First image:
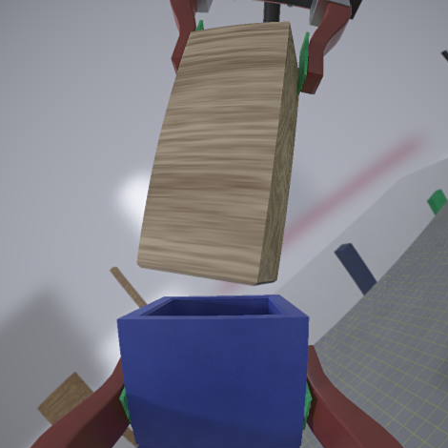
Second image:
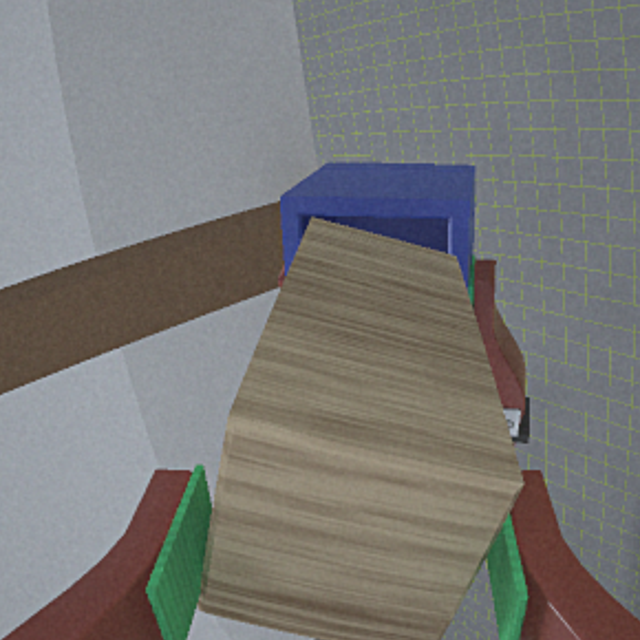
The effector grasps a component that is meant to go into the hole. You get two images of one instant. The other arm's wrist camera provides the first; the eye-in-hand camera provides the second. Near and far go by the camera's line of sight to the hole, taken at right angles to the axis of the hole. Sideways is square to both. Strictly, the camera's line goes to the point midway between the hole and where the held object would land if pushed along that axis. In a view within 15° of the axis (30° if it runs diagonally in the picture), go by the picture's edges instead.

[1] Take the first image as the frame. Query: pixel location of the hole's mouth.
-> [216, 304]
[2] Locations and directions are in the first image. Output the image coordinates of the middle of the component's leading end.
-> [214, 275]
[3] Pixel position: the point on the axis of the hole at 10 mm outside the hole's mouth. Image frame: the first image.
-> [216, 278]
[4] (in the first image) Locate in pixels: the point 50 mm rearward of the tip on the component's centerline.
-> [233, 151]
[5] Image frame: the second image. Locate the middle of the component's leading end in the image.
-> [365, 301]
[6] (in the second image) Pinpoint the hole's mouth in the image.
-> [374, 288]
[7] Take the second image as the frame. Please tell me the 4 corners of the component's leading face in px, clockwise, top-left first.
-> [315, 221], [450, 257], [410, 375], [285, 344]
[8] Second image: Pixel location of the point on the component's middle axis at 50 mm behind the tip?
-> [358, 387]
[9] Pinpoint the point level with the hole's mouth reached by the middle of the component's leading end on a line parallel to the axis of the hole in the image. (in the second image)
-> [372, 288]
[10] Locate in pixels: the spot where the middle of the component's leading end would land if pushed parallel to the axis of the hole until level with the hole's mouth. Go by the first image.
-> [215, 304]
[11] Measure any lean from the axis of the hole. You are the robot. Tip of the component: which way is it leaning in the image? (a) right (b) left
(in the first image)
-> b
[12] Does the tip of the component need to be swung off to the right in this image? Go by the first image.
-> Yes.
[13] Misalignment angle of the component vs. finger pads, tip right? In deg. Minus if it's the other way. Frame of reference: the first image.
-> 0.0
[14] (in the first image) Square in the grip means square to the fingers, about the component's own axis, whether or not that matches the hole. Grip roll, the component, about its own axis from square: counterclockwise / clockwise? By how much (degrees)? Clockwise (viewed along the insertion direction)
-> clockwise, 16.4°
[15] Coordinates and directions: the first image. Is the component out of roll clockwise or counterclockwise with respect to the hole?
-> clockwise
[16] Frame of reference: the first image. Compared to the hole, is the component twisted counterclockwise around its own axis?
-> no
